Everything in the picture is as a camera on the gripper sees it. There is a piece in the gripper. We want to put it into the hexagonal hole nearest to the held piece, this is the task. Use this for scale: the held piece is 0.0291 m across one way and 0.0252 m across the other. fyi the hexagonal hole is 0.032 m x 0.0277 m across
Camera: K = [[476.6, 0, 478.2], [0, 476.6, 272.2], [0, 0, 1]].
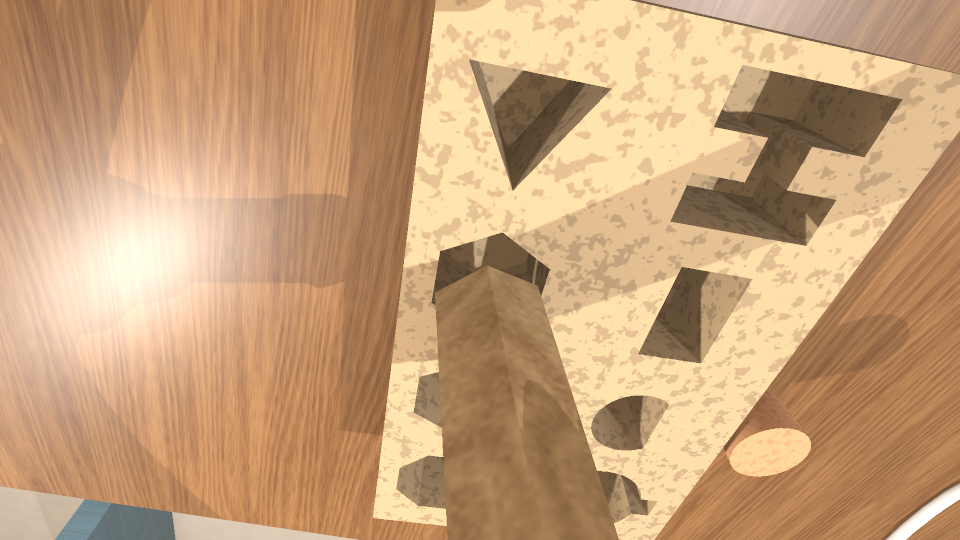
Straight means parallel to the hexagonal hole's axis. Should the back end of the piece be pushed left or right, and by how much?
Left, 6.3°

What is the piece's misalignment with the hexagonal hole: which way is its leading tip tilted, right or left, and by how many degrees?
Left, 6.3 degrees

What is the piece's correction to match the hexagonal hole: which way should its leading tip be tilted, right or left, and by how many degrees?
Right, 6.3 degrees

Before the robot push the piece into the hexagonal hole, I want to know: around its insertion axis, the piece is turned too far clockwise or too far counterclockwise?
Too far counterclockwise

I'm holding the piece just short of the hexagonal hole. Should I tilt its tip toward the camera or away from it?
Away from the camera.

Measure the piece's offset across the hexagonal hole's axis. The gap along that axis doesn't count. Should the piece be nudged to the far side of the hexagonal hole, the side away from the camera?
No

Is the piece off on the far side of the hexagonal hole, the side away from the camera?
Yes

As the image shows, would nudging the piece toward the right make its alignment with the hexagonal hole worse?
No

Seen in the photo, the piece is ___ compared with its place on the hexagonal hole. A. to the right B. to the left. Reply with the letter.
B
